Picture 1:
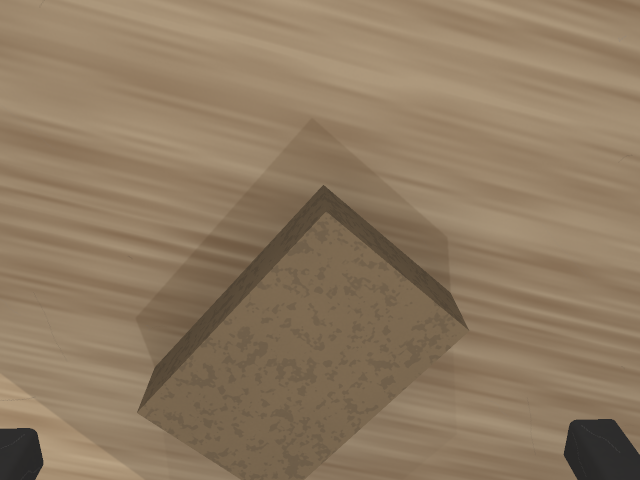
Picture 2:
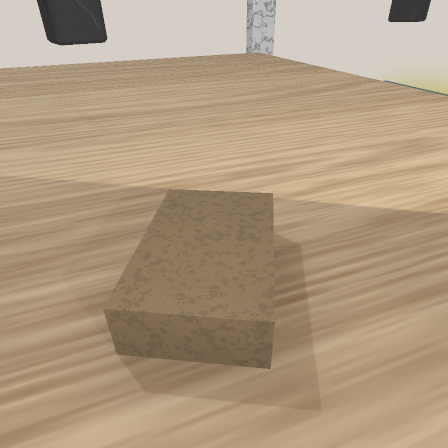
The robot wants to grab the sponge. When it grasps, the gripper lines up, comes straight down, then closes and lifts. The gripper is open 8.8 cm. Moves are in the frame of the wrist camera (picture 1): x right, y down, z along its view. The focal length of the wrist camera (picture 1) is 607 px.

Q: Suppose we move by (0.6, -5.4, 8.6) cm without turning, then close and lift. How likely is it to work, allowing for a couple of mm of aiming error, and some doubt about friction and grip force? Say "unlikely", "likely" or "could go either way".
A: unlikely

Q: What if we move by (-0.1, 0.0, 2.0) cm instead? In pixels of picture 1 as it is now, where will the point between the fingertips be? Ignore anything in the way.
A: (301, 409)

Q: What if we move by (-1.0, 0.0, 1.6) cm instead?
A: (259, 414)

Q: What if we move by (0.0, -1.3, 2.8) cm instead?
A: (309, 336)

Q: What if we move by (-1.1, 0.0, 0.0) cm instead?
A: (241, 439)

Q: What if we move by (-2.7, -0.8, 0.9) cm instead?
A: (161, 381)

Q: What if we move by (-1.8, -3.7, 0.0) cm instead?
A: (198, 219)
